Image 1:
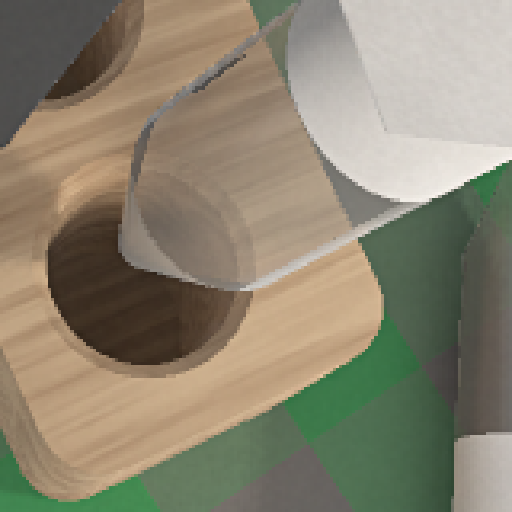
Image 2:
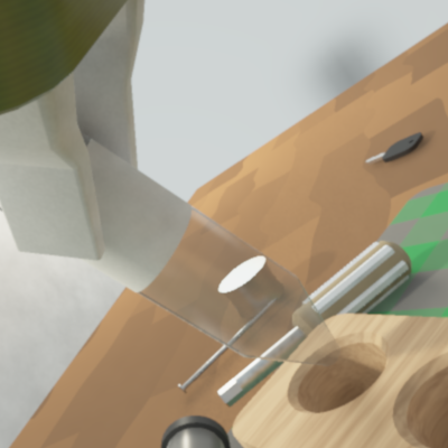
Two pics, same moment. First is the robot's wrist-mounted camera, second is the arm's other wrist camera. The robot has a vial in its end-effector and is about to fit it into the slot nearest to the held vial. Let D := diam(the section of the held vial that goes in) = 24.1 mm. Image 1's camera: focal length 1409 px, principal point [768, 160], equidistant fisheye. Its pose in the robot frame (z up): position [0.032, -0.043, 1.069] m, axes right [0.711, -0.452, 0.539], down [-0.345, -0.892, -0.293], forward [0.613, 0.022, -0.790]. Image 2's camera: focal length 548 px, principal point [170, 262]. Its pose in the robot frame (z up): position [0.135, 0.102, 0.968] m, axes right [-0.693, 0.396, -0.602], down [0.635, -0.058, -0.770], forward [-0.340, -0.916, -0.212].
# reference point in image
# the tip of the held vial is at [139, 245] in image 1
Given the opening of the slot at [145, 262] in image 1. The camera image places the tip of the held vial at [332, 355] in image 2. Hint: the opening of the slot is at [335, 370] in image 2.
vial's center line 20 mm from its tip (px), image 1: [216, 194]
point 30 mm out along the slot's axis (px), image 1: [183, 200]
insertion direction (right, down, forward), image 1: [-0.54, 0.29, 0.79]
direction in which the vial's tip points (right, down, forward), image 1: [-0.77, 0.33, 0.54]
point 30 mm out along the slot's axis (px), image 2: [272, 284]
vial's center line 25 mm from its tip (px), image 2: [257, 308]
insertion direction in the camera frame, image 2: [0.60, 0.77, 0.21]
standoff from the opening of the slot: 4.9 mm
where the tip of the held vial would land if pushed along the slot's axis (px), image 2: [342, 369]
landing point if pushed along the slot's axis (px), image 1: [133, 254]
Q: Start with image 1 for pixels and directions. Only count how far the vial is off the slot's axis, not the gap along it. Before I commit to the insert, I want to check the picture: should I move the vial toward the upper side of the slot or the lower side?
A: Move it toward the lower side in the picture.
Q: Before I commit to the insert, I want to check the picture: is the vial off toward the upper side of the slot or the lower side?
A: It's off toward the upper side in the picture.
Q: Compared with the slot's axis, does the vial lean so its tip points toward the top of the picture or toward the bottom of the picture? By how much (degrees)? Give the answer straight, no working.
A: 7° down
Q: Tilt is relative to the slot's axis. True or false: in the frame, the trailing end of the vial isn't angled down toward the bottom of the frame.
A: True
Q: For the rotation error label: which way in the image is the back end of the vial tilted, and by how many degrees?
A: Right, 18°
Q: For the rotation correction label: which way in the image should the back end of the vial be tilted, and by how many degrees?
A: Left, 18°
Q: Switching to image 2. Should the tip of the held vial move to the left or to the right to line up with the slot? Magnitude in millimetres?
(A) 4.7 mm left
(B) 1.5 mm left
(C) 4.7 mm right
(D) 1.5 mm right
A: B
